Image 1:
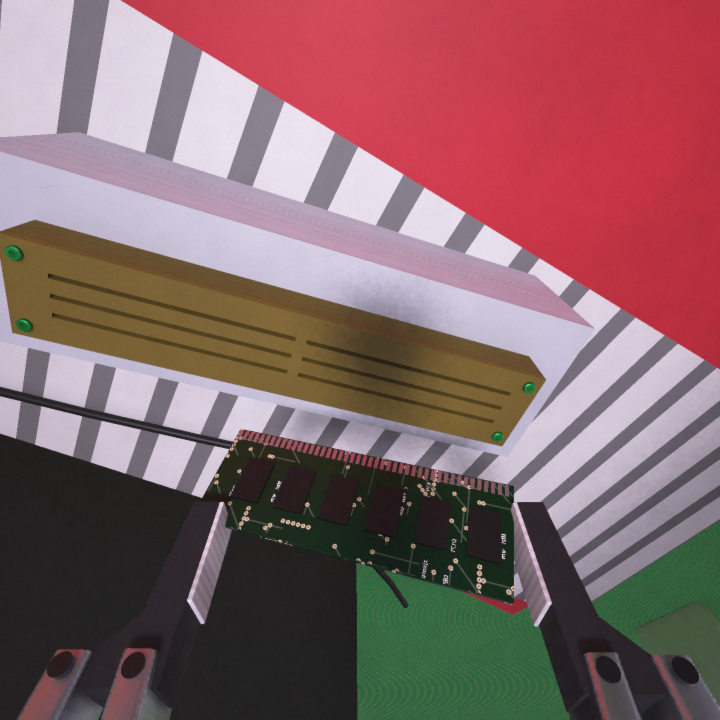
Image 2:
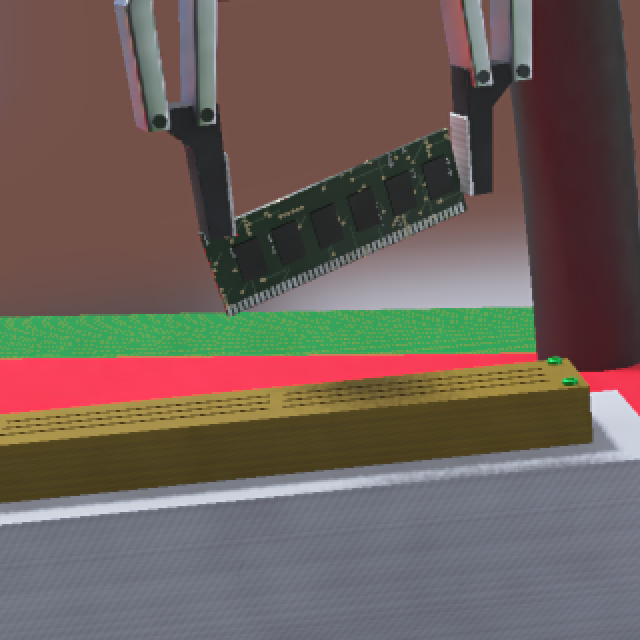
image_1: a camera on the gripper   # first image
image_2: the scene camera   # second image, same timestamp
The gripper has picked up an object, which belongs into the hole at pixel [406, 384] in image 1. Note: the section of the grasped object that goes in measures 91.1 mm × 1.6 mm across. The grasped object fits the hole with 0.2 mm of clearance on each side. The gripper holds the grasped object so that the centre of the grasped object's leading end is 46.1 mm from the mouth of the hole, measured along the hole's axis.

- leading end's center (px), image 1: (367, 456)
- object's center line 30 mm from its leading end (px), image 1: (341, 549)
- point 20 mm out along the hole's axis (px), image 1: (412, 414)
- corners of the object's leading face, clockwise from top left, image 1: (246, 429), (506, 483), (505, 486), (247, 432)
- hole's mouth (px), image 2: (414, 387)
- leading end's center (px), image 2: (350, 262)
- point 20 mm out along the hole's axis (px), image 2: (410, 331)
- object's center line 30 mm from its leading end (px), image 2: (327, 185)
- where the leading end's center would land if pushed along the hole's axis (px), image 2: (361, 393)
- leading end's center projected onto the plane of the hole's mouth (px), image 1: (364, 377)
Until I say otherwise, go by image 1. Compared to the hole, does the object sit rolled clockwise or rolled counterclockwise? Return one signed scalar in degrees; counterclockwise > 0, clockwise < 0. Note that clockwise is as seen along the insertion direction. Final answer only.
18
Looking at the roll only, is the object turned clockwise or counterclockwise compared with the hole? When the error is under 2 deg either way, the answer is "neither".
counterclockwise
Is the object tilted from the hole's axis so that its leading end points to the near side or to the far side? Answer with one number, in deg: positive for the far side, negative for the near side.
-13
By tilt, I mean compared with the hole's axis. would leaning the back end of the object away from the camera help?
no
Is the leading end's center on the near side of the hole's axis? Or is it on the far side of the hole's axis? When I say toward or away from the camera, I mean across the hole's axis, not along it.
near side
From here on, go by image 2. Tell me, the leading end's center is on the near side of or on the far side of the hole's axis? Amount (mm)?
near side, 2.3 mm
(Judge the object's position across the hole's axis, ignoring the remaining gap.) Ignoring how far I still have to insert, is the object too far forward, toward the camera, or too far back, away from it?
It's too far forward.
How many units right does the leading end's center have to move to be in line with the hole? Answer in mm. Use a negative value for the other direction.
18.4
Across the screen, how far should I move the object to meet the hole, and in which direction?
18.4 mm to the right
